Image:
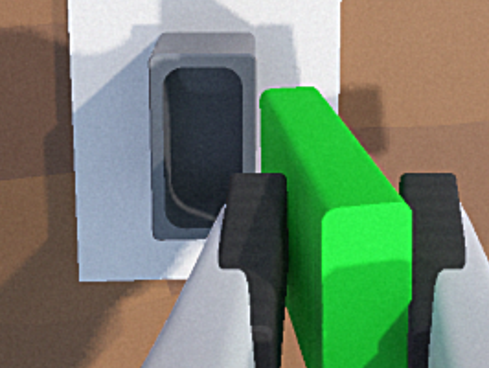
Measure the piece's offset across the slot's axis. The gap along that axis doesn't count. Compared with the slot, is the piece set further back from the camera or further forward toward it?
Further forward

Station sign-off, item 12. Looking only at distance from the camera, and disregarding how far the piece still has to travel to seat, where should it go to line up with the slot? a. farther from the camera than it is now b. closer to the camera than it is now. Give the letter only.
a

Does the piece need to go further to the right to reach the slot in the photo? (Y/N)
N

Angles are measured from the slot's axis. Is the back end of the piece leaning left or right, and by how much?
Right, 6°
